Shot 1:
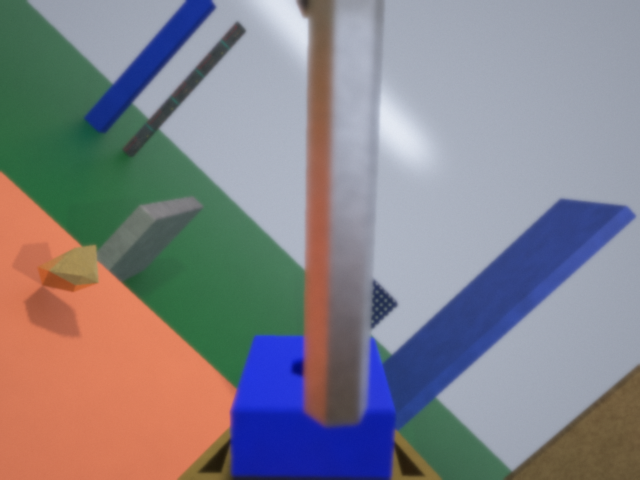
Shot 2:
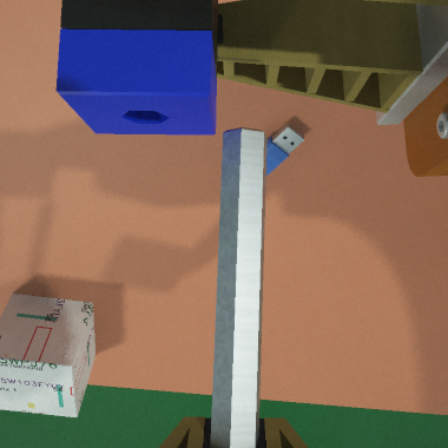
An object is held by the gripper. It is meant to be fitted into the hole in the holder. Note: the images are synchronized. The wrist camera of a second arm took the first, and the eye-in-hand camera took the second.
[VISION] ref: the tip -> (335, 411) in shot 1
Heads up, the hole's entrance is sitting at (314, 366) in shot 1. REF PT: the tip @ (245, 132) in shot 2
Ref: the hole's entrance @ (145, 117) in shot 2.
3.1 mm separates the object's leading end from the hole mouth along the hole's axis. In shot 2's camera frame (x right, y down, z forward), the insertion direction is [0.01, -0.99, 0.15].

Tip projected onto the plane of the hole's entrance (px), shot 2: (245, 113)
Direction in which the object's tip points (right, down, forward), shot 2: [0.04, -0.99, 0.15]

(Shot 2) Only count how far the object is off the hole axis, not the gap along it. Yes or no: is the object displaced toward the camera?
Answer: Yes

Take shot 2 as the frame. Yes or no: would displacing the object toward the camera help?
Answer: No
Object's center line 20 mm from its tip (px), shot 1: (340, 237)
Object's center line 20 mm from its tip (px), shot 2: (241, 263)
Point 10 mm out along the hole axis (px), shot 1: (315, 302)

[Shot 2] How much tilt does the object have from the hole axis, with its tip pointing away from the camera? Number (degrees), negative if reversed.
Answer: 0

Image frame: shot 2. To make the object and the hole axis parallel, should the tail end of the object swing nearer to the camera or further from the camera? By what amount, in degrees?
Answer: 0 degrees

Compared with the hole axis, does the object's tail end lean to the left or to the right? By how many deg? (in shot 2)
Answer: 1 degree left
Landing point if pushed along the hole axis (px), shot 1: (334, 436)

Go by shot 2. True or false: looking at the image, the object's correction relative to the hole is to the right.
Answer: False

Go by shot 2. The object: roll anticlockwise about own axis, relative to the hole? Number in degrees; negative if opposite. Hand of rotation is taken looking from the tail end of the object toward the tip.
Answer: -20
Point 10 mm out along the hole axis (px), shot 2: (142, 178)
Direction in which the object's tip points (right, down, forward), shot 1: [-0.02, 0.98, 0.20]

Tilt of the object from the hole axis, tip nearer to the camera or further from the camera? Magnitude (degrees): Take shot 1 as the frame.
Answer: 1 degree nearer

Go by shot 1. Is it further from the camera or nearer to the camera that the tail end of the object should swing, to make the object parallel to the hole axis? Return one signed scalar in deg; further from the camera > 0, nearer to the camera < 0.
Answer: -1
